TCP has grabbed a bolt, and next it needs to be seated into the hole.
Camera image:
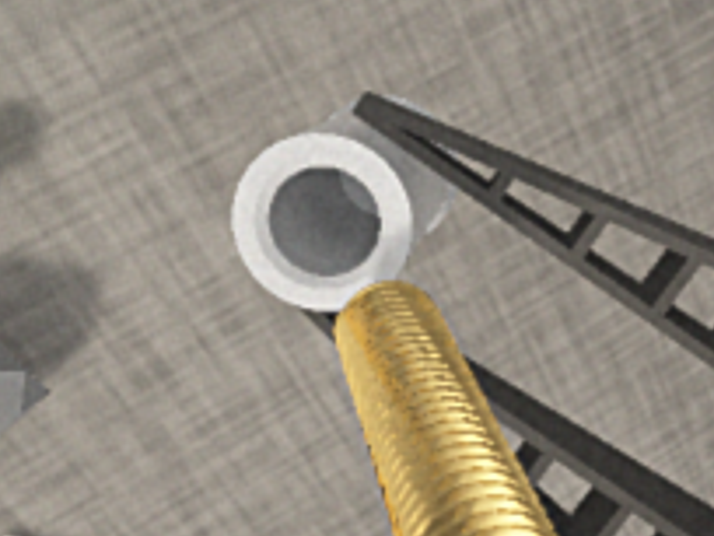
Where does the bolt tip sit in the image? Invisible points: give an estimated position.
(388, 327)
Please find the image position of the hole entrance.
(322, 223)
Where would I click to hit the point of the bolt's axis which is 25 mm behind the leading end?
(418, 402)
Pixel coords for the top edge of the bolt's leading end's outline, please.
(387, 282)
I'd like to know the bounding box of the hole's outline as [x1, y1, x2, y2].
[265, 167, 379, 279]
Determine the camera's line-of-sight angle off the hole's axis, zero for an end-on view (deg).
15
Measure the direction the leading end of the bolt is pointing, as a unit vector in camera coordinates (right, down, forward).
[-0.31, -0.38, 0.87]
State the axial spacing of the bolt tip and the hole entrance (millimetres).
7.1
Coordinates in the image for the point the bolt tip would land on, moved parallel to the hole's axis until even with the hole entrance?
(395, 315)
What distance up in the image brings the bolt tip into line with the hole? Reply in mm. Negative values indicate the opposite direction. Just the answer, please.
14.3
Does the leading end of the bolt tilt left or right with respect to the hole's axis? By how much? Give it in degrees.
17° left
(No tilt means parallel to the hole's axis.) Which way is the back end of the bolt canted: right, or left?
It's canted right.
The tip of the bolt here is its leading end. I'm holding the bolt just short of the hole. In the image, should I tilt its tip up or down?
Down
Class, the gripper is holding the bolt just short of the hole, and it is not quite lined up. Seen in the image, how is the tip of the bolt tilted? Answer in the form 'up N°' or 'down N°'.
up 9°
